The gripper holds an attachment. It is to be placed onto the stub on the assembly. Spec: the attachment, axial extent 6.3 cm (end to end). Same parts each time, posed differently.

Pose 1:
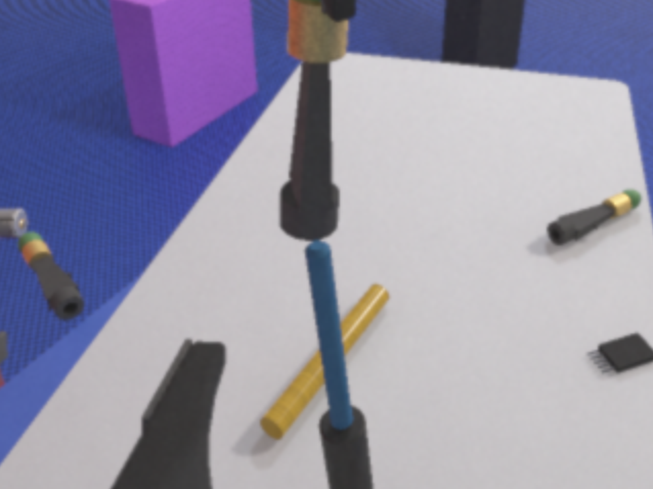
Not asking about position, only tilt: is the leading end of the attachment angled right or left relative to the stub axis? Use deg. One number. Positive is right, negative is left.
-9
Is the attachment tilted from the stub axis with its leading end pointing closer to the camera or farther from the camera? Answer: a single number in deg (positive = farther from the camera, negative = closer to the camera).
-1
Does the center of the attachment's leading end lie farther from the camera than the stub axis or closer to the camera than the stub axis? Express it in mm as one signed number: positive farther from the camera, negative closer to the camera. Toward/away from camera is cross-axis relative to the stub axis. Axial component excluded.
-3.0
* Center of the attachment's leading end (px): (308, 224)
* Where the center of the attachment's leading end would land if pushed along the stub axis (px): (313, 254)
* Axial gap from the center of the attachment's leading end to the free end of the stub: 8.6 mm

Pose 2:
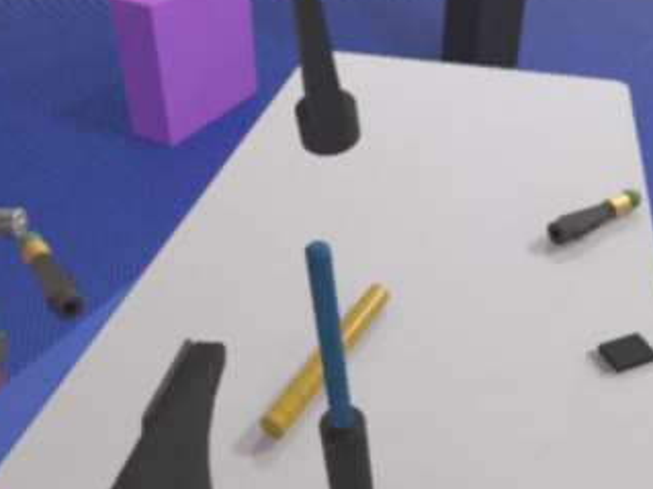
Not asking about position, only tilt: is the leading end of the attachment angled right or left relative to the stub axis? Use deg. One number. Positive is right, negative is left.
3
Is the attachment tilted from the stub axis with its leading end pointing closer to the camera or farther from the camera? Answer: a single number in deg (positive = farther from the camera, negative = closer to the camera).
8
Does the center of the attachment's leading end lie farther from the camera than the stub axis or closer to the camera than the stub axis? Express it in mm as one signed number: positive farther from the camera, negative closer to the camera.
1.8
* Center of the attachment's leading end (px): (330, 137)
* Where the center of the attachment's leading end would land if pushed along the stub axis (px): (342, 236)
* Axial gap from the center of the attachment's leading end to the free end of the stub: 26.8 mm

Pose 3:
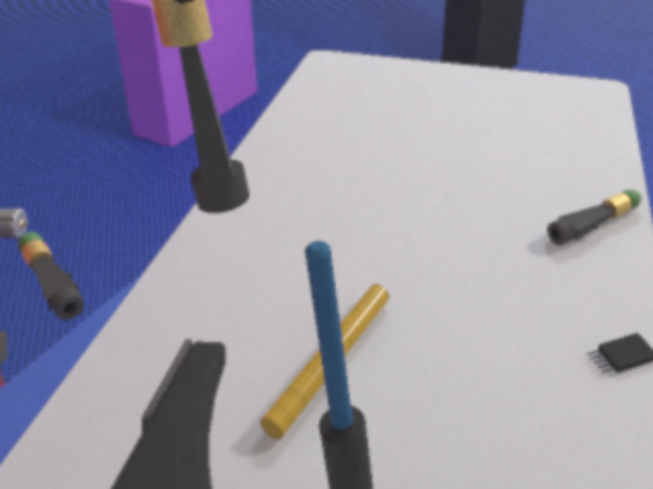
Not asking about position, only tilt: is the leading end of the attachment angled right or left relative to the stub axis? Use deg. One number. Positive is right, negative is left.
1
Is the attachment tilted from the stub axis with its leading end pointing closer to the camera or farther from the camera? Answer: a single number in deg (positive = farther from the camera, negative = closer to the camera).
-9
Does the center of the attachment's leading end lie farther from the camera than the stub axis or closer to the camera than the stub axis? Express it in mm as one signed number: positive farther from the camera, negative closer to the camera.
18.5
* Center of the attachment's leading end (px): (224, 201)
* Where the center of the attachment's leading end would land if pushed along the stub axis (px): (226, 213)
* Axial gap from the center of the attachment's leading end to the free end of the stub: 3.8 mm

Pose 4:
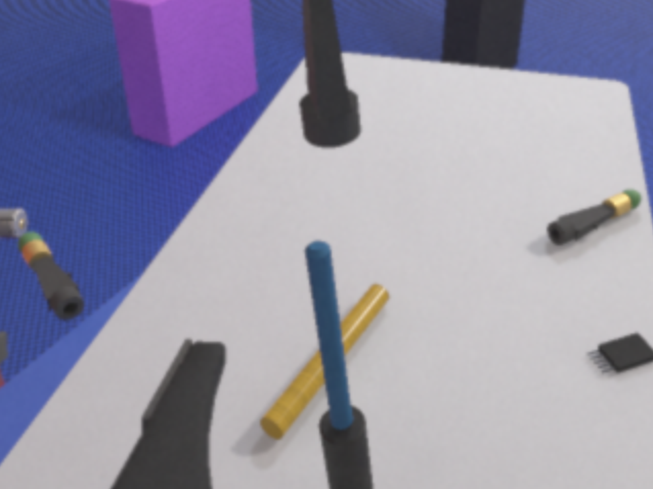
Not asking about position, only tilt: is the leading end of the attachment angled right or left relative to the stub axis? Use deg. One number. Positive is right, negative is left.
0
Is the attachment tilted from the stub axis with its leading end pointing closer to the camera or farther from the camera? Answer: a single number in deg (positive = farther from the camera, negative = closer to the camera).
0
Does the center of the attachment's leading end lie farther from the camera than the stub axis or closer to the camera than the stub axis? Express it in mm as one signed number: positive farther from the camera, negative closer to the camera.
8.0
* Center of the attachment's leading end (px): (332, 133)
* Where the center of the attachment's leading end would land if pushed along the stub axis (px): (342, 219)
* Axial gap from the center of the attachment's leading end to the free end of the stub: 23.9 mm

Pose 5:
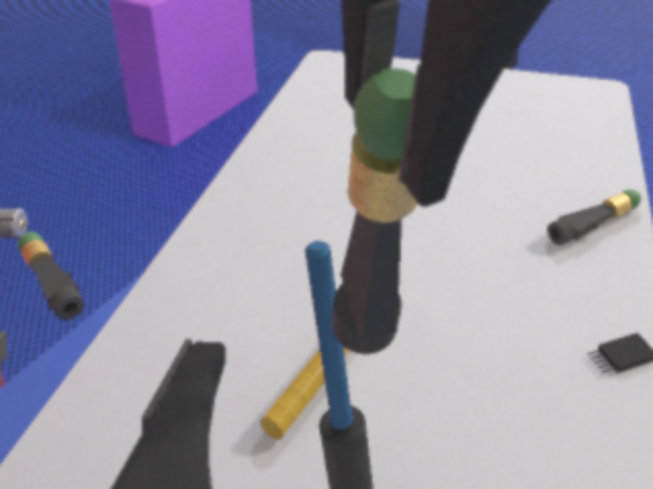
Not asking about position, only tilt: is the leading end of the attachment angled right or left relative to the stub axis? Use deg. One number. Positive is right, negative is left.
-6
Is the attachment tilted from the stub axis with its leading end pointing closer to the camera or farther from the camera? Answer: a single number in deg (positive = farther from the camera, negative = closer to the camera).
16
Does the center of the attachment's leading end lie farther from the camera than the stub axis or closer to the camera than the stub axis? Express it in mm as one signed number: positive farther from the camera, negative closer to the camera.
-27.8
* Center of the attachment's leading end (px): (364, 324)
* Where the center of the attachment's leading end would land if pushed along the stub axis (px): (365, 331)
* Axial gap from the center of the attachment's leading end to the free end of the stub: 1.9 mm

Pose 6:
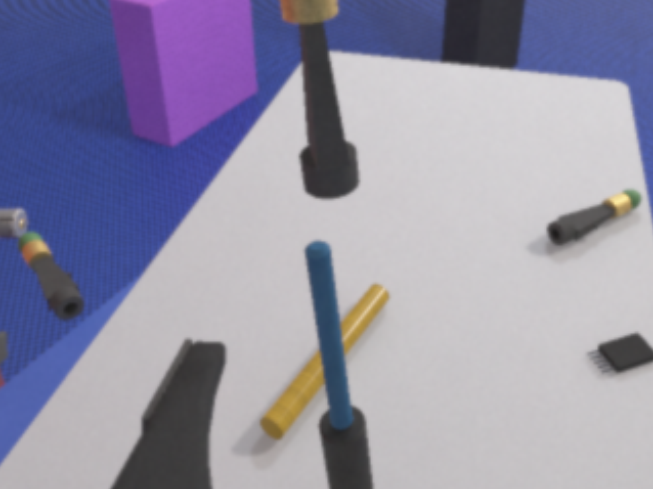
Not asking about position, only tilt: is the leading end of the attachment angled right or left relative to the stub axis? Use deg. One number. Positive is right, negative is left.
0
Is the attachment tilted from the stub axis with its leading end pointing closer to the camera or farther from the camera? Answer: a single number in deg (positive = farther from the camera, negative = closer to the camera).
-3
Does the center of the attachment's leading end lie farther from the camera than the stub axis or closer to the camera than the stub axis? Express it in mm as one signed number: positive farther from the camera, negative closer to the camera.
6.0
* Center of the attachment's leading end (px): (331, 184)
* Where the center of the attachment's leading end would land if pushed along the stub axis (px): (336, 225)
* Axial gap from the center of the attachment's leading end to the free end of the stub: 11.8 mm

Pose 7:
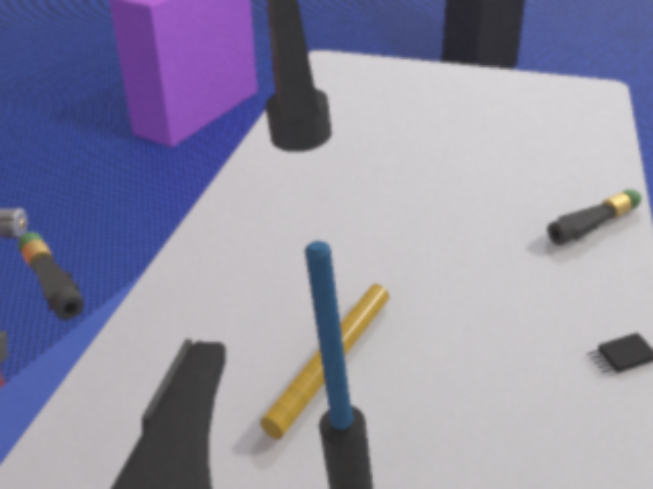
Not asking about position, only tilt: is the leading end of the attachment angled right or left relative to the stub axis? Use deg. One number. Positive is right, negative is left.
0
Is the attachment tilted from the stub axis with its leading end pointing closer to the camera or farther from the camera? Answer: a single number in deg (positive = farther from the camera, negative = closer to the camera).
0
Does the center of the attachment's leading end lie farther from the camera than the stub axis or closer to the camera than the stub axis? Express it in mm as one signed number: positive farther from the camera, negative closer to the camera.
0.0
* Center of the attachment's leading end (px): (301, 136)
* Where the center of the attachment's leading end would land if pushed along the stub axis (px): (316, 245)
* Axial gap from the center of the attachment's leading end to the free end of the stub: 28.9 mm

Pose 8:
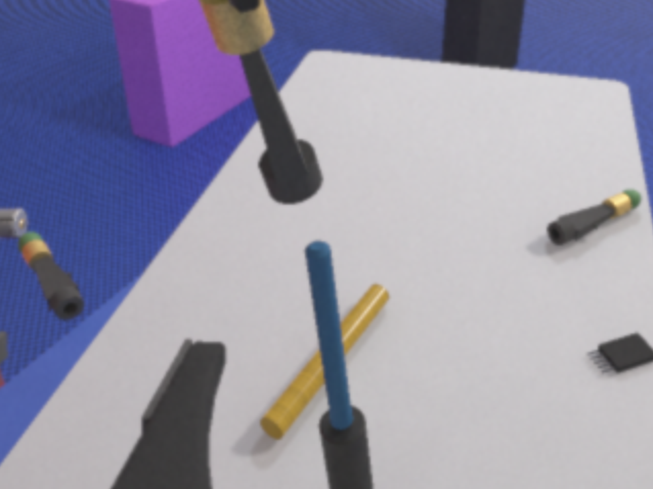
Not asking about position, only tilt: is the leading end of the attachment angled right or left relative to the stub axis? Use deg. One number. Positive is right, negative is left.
7
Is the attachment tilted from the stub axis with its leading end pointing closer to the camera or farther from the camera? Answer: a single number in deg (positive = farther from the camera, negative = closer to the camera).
9
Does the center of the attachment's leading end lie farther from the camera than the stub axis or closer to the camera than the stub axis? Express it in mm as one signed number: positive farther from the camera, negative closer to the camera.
6.8
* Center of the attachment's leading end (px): (295, 184)
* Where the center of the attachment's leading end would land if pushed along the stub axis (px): (302, 228)
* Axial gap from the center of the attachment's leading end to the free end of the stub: 12.6 mm
